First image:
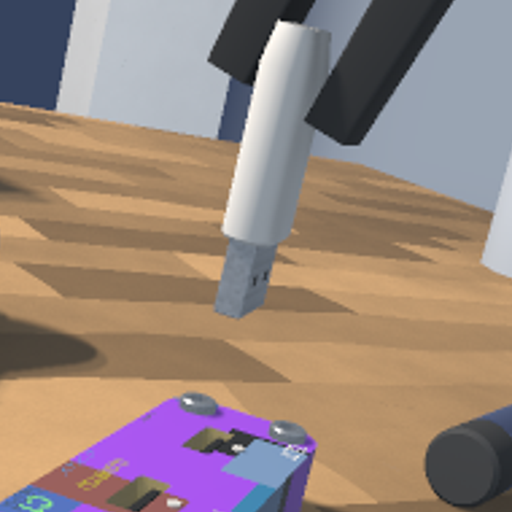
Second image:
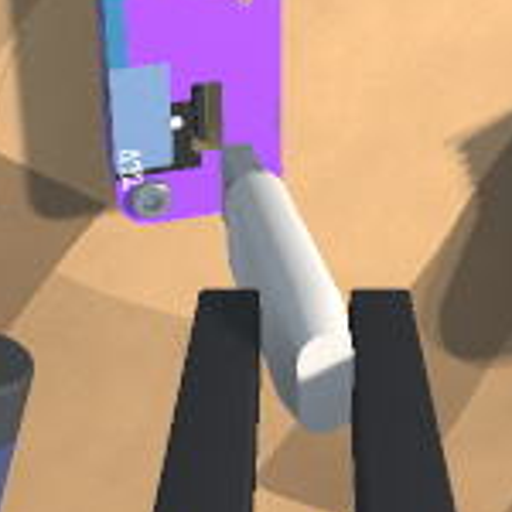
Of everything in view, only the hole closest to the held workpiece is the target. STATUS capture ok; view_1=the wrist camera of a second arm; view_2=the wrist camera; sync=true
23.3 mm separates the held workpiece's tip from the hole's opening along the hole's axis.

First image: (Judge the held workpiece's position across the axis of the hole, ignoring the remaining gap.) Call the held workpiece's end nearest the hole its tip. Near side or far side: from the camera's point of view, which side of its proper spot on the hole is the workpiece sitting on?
Near side
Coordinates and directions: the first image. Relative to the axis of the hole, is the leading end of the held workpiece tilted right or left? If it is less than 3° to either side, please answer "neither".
neither
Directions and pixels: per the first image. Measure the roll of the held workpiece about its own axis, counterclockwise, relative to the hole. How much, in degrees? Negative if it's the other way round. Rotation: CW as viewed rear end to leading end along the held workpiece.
0
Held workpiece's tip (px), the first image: [238, 308]
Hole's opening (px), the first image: [208, 440]
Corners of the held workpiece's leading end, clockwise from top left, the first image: [212, 311], [238, 297], [263, 305], [239, 320]
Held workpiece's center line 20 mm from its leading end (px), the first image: [267, 186]
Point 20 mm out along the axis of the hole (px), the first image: [234, 324]
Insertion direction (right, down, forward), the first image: [-0.23, 0.95, 0.21]
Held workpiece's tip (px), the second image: [236, 179]
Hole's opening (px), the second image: [207, 117]
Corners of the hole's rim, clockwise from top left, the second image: [191, 84], [221, 80], [223, 148], [193, 153]
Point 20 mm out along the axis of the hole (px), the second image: [236, 181]
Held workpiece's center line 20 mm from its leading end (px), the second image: [270, 257]
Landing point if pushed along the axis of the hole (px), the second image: [202, 104]
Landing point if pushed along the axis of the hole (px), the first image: [207, 445]
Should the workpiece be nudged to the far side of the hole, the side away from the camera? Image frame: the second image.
Yes
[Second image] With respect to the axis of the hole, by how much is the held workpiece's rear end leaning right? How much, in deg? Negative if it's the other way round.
0
